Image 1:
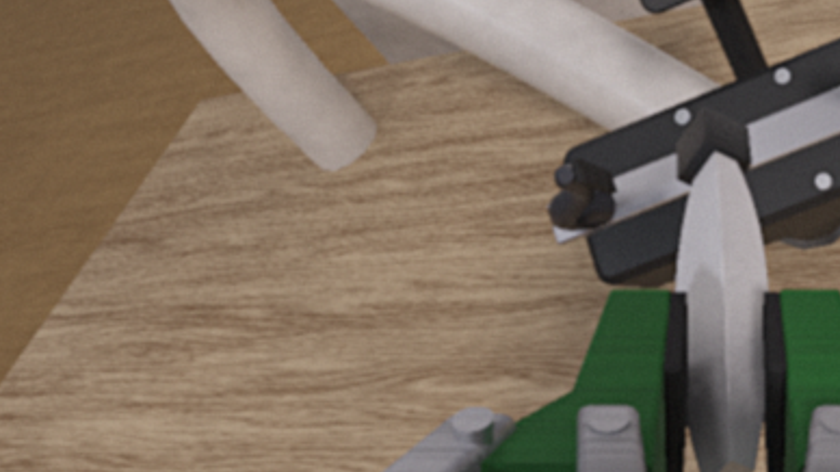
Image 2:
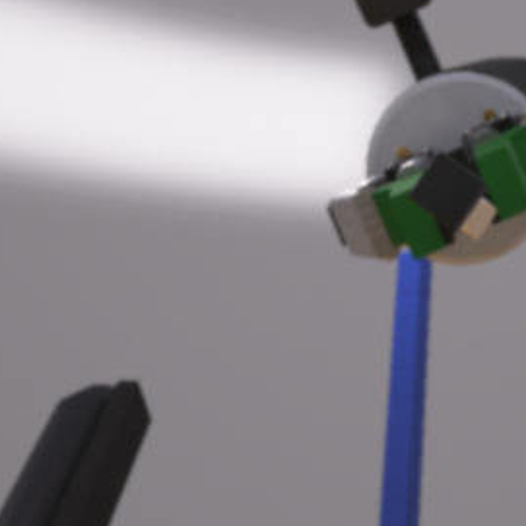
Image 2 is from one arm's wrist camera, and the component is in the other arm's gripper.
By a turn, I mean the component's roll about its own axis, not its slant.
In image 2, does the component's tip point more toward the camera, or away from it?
Toward
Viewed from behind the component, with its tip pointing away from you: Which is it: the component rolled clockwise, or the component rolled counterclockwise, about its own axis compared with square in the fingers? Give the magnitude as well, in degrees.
Clockwise, 32°
